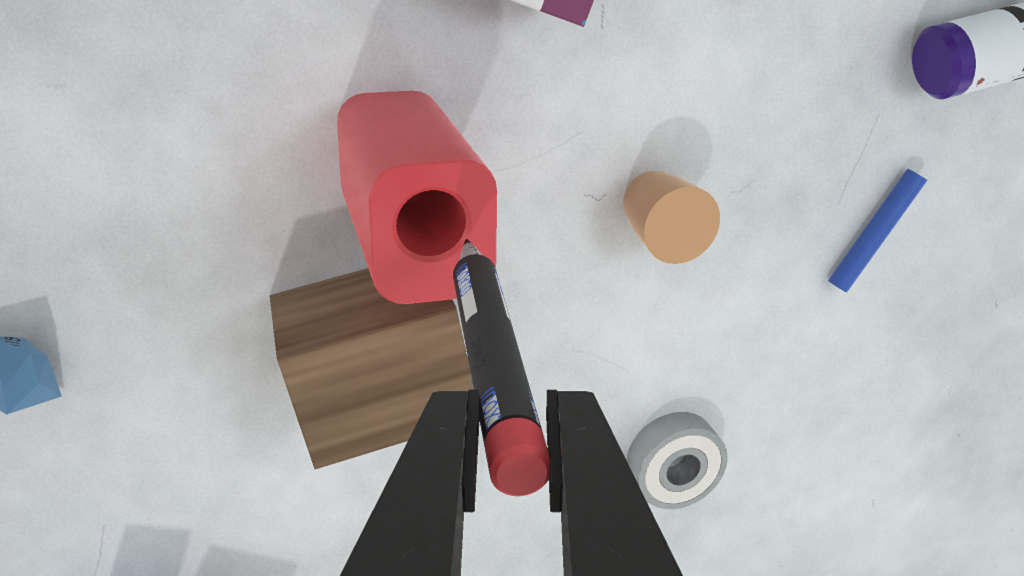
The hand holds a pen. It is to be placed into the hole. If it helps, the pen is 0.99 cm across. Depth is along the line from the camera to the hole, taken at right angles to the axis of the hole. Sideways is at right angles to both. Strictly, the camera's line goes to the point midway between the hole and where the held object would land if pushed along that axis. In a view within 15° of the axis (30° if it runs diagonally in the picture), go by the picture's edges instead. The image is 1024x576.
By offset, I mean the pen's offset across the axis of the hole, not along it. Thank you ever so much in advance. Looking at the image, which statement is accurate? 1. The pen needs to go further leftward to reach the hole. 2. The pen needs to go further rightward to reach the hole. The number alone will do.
1
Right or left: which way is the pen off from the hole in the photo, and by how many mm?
Right, 5.4 mm
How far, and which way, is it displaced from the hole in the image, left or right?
5.4 mm right
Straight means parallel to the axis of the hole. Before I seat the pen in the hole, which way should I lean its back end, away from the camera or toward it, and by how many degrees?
Away from the camera, by 4 degrees.
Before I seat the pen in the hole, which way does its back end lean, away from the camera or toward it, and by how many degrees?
Toward the camera, by 4 degrees.
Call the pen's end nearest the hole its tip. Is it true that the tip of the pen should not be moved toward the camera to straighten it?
No
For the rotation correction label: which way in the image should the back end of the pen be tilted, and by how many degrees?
Right, 7°
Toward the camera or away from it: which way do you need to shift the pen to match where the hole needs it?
Toward
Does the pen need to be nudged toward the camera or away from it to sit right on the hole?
Toward it
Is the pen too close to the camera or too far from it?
Too far
